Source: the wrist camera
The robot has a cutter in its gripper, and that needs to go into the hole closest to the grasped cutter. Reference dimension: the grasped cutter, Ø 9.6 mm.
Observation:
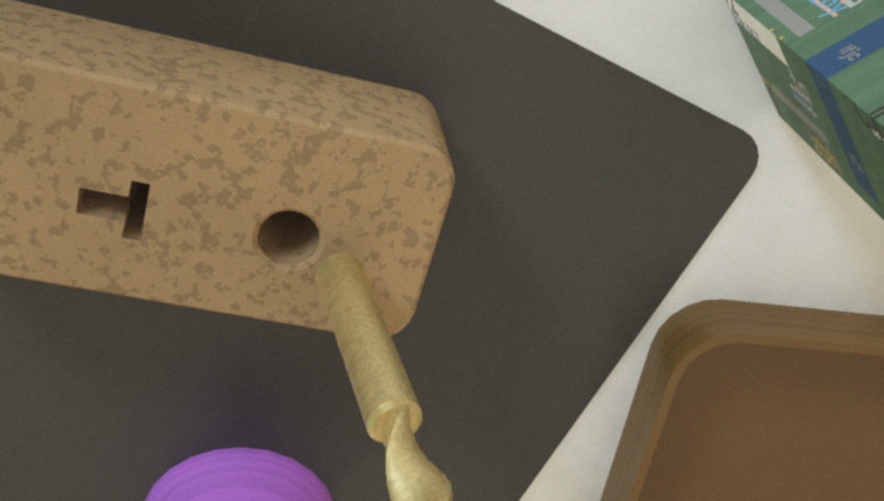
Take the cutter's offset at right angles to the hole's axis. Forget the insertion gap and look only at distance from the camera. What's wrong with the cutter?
Too far from the camera.

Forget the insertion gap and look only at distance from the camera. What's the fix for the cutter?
Move it toward the camera.

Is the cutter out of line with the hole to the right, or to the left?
right

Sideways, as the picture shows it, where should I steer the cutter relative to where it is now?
Further left

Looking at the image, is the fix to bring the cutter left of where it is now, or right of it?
The fix is to bring it left.

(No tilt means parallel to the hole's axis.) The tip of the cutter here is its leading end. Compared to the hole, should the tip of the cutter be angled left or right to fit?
Right.

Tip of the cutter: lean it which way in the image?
Right

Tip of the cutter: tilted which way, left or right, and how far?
10° to the left

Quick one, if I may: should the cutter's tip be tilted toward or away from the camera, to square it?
Away
